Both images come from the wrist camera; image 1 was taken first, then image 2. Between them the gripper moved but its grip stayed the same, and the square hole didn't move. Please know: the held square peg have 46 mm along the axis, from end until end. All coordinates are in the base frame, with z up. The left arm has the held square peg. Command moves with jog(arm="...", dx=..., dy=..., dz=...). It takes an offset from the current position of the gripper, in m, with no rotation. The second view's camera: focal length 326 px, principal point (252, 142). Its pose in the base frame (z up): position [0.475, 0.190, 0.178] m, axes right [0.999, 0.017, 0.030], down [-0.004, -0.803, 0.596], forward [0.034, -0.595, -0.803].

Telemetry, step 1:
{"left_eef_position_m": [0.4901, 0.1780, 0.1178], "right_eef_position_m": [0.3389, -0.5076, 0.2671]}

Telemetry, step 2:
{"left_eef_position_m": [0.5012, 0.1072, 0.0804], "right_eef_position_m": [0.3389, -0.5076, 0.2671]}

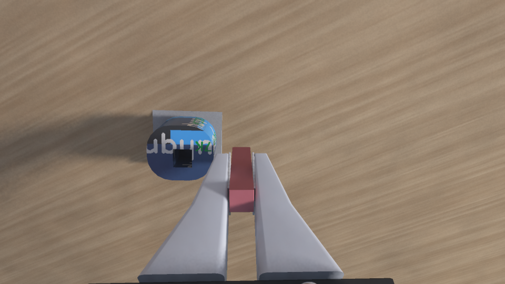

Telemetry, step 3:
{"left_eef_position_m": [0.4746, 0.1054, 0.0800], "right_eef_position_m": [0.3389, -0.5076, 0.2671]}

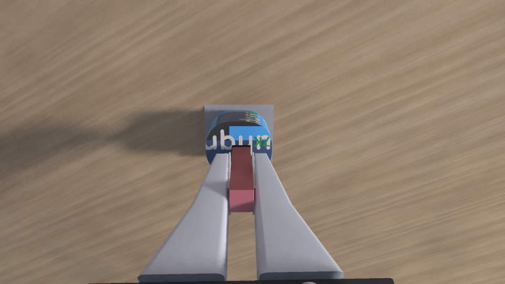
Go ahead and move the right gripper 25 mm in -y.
jog(arm="right", dx=0.0000, dy=-0.0250, dz=0.0000)
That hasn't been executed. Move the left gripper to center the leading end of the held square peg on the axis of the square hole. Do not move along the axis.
jog(arm="left", dx=-0.0001, dy=0.0000, dz=0.0000)
